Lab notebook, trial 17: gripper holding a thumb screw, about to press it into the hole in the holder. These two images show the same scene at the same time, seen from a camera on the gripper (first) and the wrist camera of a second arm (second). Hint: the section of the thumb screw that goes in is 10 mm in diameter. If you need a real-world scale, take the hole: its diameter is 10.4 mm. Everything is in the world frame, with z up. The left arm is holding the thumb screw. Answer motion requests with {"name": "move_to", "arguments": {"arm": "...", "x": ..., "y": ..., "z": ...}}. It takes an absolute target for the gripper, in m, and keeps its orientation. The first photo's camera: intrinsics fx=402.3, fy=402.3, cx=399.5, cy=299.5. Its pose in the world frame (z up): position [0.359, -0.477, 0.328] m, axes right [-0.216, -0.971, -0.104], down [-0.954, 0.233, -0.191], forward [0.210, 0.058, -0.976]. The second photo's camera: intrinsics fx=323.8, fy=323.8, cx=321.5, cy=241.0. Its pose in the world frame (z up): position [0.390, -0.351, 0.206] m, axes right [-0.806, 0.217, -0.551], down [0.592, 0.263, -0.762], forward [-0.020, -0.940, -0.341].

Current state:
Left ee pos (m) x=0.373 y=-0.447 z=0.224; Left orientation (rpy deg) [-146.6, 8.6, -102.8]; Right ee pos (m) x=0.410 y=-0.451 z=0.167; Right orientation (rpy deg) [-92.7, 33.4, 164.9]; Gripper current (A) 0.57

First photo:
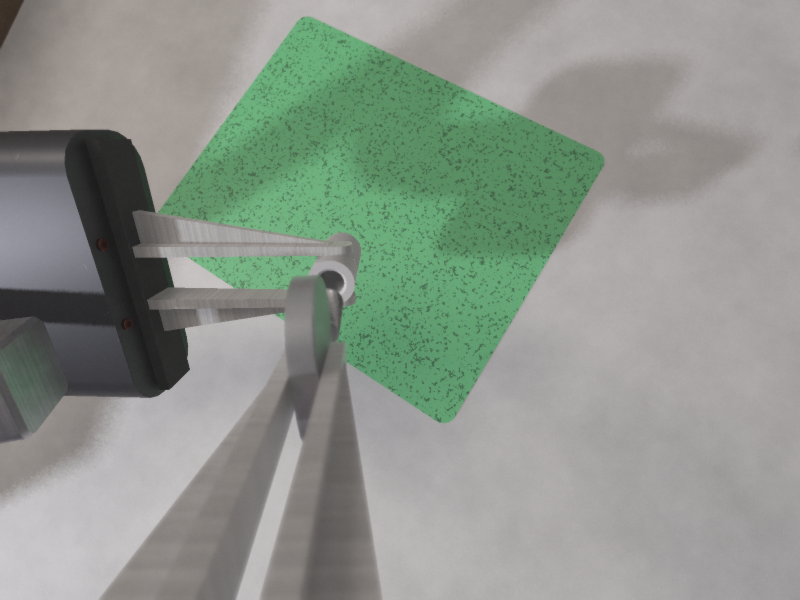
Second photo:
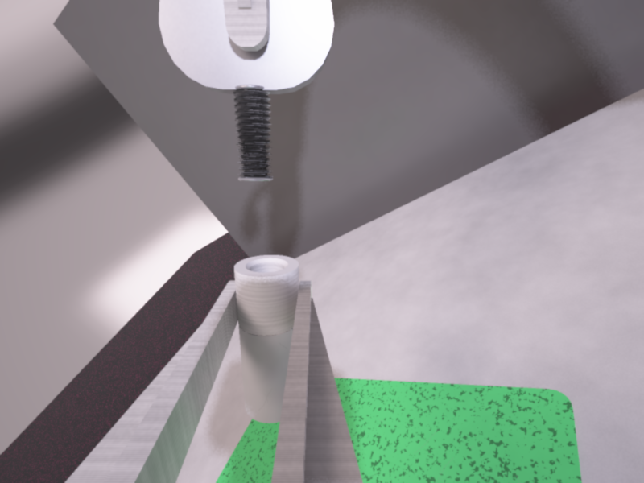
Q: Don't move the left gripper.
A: {"name": "move_to", "arguments": {"arm": "left", "x": 0.373, "y": -0.447, "z": 0.224}}

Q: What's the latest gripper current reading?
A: 0.57 A
